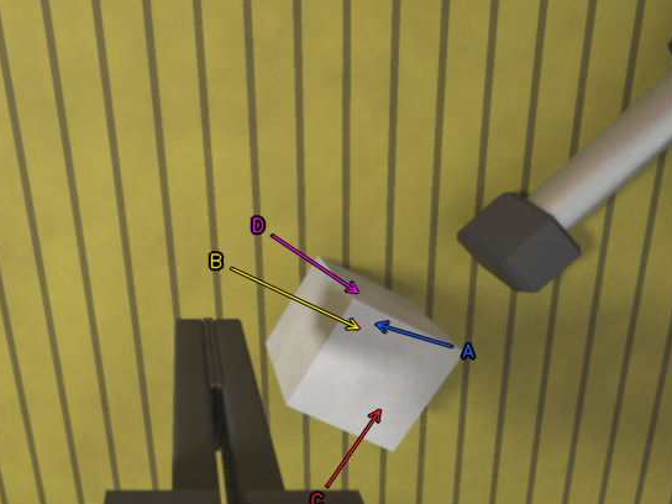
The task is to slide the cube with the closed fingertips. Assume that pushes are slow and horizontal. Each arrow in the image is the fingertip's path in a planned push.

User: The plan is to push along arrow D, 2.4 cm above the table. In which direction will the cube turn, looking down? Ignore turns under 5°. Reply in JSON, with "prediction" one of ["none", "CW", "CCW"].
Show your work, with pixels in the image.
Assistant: The push goes from (272, 235) to (357, 292).
In the image, it goes mostly right.
The center of mass is at (353, 347). Projected to the push's height, it's at (350, 342).
The push's line passes above the center of mass.
Pushing right, above the center of mass, turns it clockwise.
Answer: {"prediction": "CW"}
